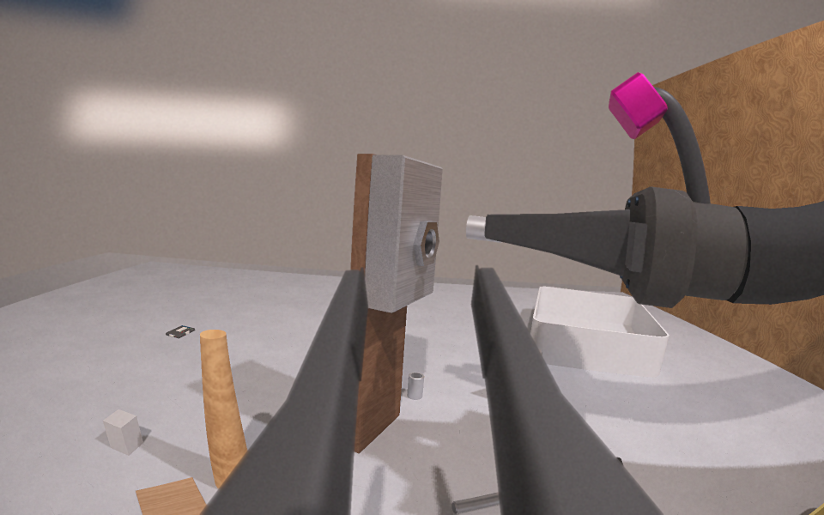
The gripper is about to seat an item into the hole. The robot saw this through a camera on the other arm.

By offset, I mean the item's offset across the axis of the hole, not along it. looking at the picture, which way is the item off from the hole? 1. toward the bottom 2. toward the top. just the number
2
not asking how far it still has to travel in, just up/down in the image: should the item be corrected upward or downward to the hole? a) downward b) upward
a
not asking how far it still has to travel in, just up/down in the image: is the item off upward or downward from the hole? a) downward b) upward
b
